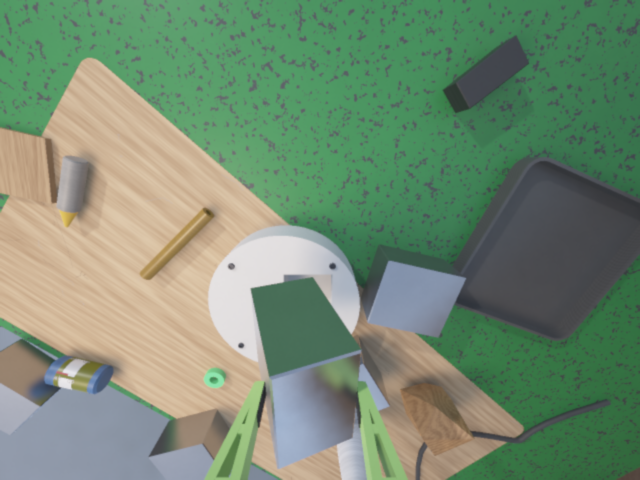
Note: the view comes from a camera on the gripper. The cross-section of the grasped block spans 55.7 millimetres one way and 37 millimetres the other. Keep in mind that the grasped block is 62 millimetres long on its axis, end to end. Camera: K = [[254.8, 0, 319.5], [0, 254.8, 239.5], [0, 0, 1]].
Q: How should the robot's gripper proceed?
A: Tilt the grasped block's tail end 21° to the left, pivoting on its leading end. Shift the grasped block 16 mm to the right and 17 mm further from the camera. Then guide it straight in.
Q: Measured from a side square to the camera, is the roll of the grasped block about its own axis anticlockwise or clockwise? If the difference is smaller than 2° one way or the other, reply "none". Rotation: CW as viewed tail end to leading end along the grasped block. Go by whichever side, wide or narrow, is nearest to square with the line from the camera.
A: Clockwise
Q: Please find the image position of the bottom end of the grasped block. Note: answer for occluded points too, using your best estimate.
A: (284, 319)
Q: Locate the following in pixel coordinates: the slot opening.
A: (308, 306)
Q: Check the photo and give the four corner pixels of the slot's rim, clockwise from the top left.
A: (283, 274), (332, 274), (331, 335), (286, 335)
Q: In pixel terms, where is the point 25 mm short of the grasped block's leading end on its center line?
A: (294, 349)
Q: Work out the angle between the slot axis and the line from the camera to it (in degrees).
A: 33
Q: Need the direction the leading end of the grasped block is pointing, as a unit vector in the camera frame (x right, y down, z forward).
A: [-0.35, -0.36, 0.86]
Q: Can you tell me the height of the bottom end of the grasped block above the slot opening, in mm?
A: 45
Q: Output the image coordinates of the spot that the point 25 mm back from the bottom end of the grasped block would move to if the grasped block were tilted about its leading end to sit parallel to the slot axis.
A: (278, 348)
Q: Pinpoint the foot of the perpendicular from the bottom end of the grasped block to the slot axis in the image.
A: (305, 345)
